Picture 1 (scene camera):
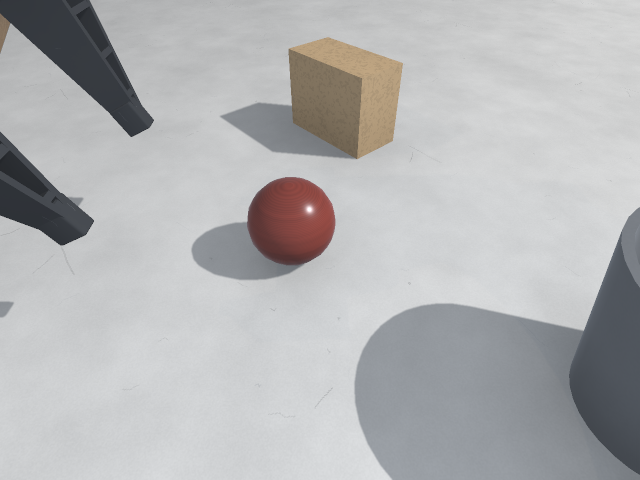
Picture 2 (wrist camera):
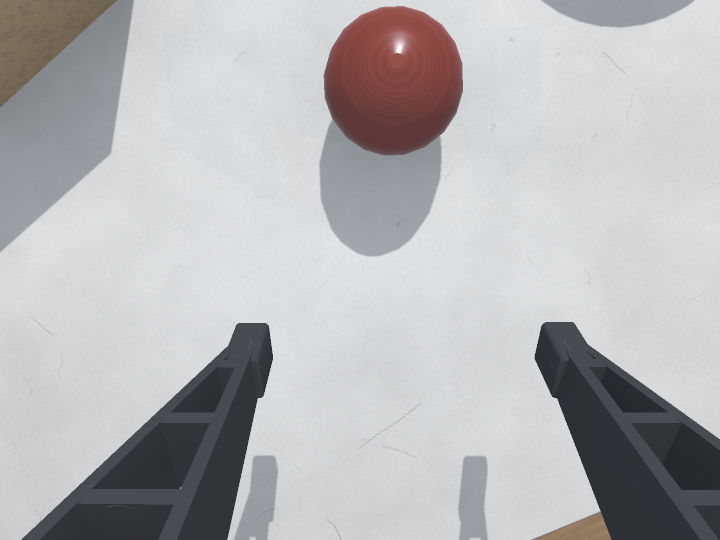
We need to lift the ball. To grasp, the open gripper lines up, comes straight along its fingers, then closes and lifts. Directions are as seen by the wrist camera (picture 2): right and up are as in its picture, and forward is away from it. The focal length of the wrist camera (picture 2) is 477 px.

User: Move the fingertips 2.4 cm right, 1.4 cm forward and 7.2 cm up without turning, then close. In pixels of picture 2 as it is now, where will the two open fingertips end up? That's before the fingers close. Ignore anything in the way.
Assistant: [359, 96] and [599, 94]

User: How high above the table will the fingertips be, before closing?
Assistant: 3.4 cm

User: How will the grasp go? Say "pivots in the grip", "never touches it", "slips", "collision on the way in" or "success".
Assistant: collision on the way in

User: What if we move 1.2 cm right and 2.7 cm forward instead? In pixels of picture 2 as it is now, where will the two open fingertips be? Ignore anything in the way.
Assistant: [324, 329] and [543, 328]

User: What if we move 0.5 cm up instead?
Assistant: [271, 323] and [537, 322]
